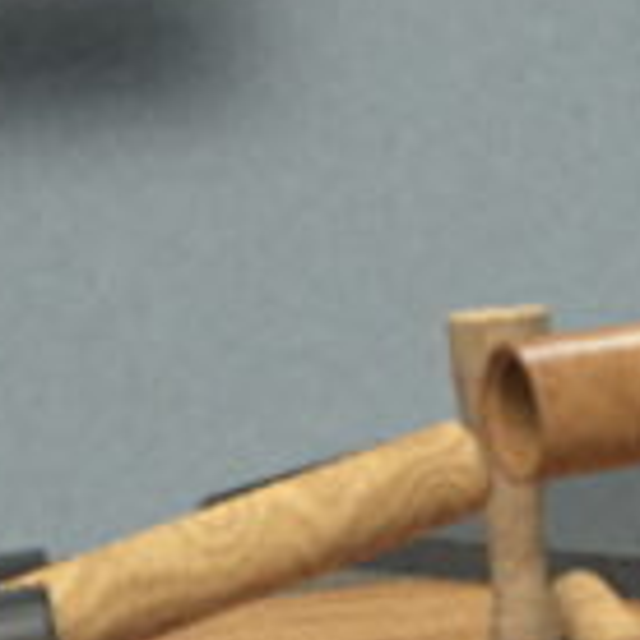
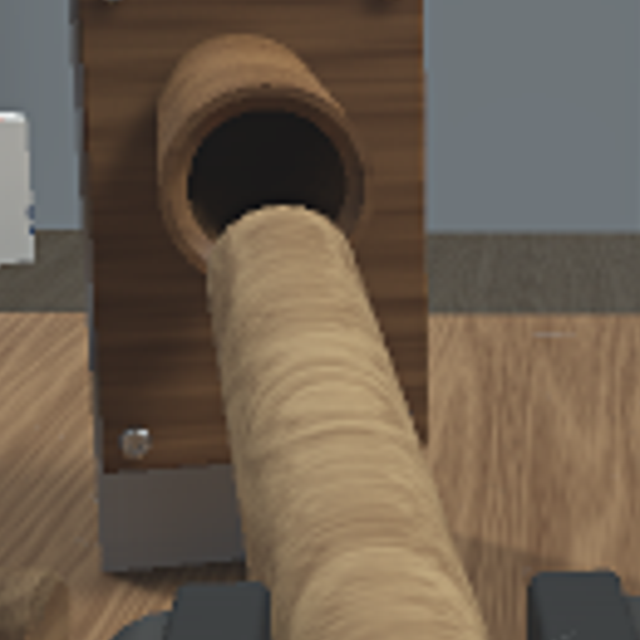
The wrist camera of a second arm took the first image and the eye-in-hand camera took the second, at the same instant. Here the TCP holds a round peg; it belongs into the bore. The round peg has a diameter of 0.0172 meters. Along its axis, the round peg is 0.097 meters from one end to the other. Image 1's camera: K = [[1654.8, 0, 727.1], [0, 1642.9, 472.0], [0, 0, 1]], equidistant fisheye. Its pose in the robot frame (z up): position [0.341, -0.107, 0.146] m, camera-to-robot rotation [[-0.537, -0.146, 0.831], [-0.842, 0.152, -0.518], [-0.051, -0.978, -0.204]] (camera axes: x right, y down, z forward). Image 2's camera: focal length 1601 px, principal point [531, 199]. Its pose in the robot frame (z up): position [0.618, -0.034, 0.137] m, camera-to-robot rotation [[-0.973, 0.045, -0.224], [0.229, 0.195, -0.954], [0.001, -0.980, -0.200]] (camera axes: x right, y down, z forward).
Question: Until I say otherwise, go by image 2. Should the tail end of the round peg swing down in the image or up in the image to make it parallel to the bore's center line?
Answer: Up
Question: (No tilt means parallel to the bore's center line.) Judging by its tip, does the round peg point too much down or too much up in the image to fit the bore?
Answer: up
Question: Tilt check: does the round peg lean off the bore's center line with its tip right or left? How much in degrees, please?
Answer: Left, 1.0°
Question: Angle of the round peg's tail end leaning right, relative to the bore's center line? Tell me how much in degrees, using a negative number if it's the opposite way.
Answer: 1.0
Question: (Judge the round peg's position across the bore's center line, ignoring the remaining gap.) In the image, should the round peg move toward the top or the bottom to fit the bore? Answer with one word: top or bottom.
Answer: top
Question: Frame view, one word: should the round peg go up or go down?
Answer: up
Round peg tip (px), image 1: [473, 464]
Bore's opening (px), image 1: [510, 413]
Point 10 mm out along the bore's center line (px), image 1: [458, 421]
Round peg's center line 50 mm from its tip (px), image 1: [212, 562]
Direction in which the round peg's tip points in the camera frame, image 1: [0.81, -0.33, 0.49]
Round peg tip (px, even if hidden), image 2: [279, 267]
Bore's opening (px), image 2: [268, 189]
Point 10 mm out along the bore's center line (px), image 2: [275, 205]
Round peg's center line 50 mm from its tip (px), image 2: [335, 492]
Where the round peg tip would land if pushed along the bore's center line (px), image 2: [274, 252]
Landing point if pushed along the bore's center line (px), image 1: [514, 457]
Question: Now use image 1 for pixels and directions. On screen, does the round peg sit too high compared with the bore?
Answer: No
